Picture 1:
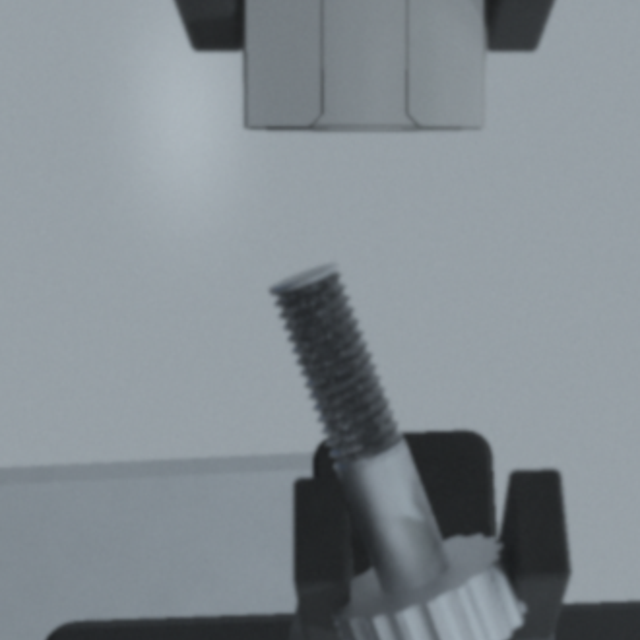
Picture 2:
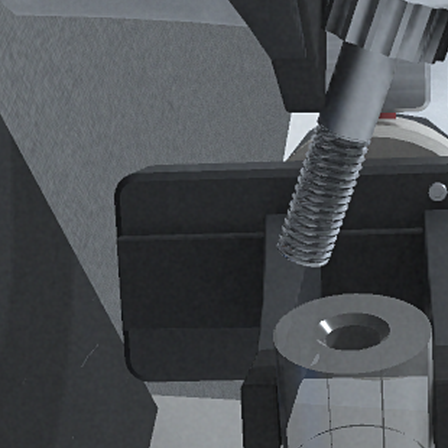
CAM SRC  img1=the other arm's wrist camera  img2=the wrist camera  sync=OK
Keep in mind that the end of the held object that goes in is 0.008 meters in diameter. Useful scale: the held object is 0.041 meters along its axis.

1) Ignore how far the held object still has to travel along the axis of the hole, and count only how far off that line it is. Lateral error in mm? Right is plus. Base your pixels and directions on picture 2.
-6.7 mm
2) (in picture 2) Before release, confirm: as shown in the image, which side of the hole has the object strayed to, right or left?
Left
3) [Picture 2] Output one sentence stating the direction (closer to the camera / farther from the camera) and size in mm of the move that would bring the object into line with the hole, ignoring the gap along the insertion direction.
Move it 3.4 mm farther from the camera.
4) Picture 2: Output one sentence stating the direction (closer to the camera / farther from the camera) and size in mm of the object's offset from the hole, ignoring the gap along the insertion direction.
The object is 3.4 mm closer to the camera.
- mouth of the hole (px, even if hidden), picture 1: (364, 128)
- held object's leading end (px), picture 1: (302, 275)
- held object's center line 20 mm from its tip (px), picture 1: (370, 454)
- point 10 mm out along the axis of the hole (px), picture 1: (364, 228)
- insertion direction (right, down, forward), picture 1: [0.00, -1.00, -0.09]
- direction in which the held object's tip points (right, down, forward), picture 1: [-0.35, -0.93, -0.07]
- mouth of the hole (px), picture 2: (352, 331)
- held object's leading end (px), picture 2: (302, 253)
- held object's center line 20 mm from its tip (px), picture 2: (344, 127)
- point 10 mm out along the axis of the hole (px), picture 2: (349, 272)
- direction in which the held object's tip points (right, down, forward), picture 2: [-0.31, 0.86, 0.40]
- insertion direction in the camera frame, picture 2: [0.04, 0.91, 0.42]
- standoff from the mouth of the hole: 15.2 mm
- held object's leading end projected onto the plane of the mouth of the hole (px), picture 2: (308, 345)
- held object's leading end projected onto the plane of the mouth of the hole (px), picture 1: (301, 127)
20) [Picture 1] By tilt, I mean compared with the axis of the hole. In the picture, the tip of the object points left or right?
left
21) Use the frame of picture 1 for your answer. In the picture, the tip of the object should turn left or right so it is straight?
right
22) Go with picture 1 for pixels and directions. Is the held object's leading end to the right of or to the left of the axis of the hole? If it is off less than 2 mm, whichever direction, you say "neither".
left
